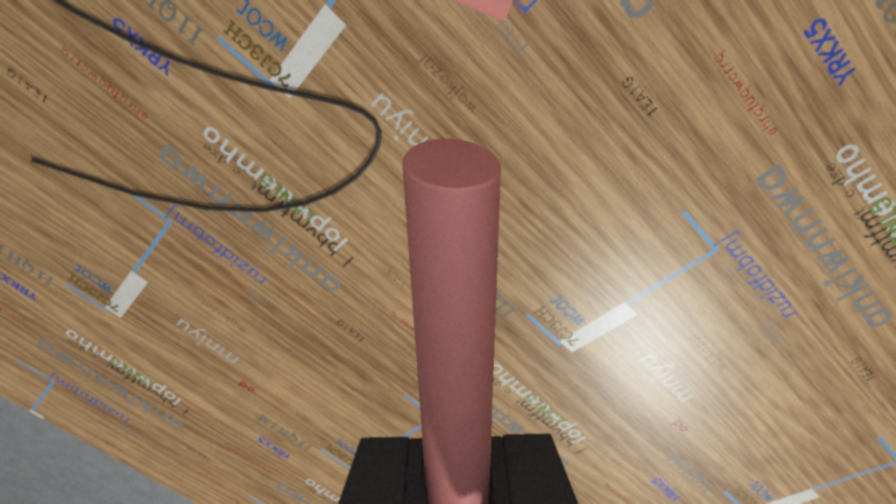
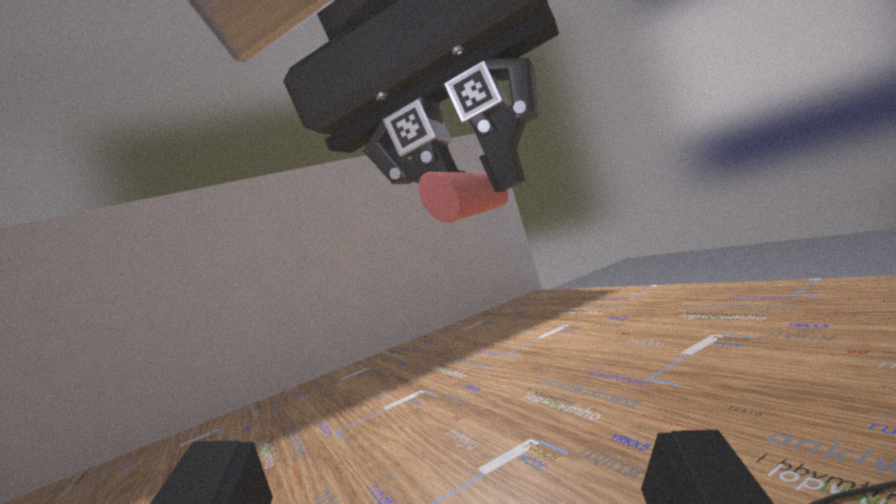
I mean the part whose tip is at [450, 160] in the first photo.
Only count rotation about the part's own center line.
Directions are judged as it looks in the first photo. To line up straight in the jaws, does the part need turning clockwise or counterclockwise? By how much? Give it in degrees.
clockwise, 9°

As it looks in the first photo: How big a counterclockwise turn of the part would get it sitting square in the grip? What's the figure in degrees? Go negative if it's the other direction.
-9

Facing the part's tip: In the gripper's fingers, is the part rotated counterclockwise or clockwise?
counterclockwise

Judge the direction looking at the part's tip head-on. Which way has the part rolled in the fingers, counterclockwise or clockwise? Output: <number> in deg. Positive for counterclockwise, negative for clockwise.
9

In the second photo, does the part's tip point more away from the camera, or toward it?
toward
